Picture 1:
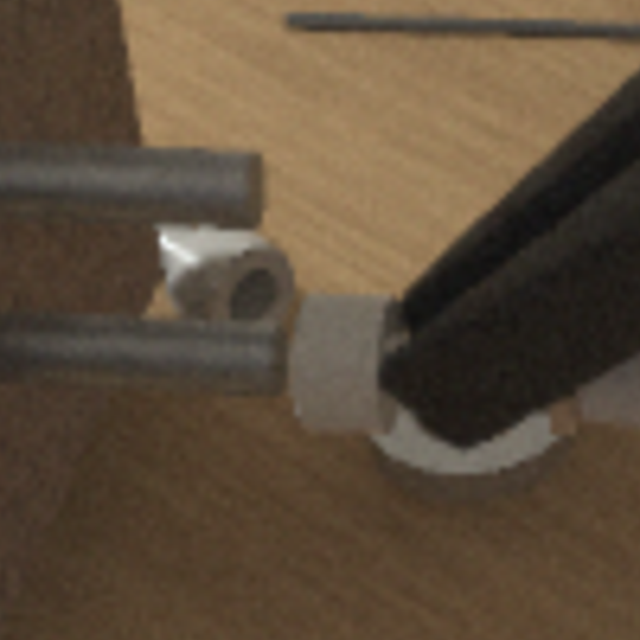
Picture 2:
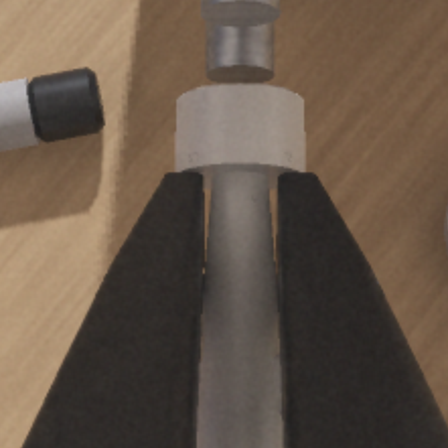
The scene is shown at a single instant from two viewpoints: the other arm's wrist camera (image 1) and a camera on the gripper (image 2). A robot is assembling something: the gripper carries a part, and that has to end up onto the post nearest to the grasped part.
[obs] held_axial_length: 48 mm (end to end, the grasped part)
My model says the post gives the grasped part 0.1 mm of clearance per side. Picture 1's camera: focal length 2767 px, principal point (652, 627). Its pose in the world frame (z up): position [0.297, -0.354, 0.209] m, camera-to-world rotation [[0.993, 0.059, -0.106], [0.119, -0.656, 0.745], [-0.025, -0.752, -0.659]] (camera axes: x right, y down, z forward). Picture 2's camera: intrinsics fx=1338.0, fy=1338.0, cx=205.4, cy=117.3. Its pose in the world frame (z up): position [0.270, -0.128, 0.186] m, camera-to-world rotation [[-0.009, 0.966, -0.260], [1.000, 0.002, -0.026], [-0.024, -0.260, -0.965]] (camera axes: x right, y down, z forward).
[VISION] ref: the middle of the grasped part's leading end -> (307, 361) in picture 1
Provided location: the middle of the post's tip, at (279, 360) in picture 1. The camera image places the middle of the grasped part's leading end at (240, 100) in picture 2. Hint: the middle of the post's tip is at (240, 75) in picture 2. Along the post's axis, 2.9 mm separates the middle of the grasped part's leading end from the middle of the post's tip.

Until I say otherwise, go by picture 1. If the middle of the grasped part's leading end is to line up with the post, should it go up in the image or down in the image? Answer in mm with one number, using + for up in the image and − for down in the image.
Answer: 0.0
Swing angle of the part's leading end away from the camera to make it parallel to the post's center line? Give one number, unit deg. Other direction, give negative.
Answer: 0
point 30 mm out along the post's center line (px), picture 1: (566, 374)
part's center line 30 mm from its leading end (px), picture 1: (595, 375)
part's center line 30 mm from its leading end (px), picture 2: (240, 373)
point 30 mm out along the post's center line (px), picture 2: (239, 346)
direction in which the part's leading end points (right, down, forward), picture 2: [0.01, -0.97, 0.26]
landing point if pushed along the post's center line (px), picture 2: (240, 75)
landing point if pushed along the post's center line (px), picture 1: (279, 359)
